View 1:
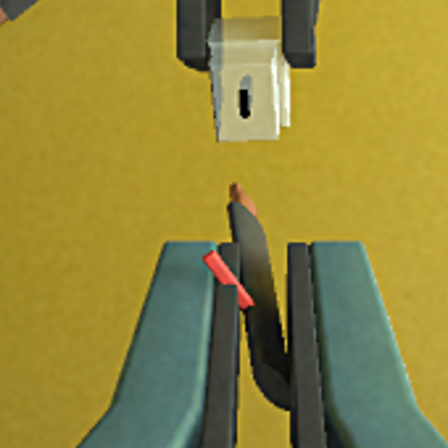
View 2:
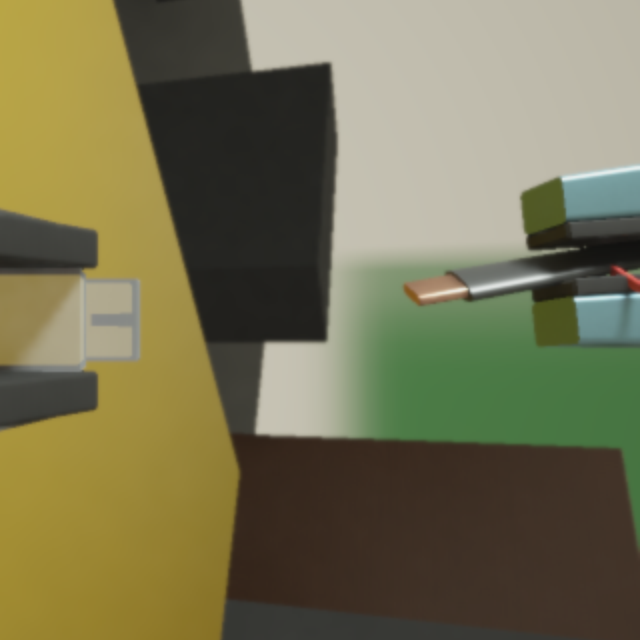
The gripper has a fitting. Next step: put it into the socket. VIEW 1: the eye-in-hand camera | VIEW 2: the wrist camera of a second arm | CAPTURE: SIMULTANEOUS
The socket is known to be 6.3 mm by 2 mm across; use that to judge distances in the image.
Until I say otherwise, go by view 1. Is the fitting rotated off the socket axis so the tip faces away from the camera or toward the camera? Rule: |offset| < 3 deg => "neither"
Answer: neither
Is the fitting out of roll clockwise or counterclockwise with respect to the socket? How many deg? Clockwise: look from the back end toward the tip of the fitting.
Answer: counterclockwise, 27 deg
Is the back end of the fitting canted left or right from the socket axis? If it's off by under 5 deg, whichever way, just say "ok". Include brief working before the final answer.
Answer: Tip at [242, 198]
30 mm back along its center line: [267, 346]
If it were straight, that would be at [216, 347]
The difference has a component of 49.1 px right
At about 9.21 px/mm, that's 49.1 / 9.21 = 5.3 mm
Its back end leans asin(5.3 / 30) = 10° that way, so its tip points left
Answer: right
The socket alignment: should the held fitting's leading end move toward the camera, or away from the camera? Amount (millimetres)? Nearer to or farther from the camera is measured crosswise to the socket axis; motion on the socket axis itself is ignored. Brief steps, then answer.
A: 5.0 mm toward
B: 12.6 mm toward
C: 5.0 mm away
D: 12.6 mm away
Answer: View 1: tip at [242, 198], socket at [243, 104]
View 2: tip at [411, 294], socket at [135, 319]
Let g be the gap along the axis, d the offset away from view 1's camera, and s the offset to the right in view 1
s ≈ 2.7 mm
In view 1 it looks 13.2 mm out along the axis: 0.44 g + 0.9 d - 0.02 s = 13.2
In view 2 it looks 40.6 mm out along the axis: 1.0 g - 0.08 d - 0.02 s = 40.6
Solving: g = 40.3 mm, d = -5.0 mm
Answer: C
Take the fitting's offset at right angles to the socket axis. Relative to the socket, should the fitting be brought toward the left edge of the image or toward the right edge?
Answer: It should be brought toward the left edge.
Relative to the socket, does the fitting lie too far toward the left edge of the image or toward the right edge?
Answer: It lies too far toward the right edge.
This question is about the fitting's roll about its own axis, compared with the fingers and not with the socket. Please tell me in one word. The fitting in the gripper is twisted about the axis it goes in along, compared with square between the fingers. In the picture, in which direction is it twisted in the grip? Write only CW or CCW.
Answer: CCW
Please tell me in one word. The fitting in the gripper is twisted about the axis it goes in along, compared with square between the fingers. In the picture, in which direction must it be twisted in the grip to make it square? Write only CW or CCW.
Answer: CW
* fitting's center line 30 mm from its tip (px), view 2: [617, 257]
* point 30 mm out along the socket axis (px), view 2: [332, 319]
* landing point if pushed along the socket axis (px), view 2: [137, 295]
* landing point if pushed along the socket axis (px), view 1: [262, 83]
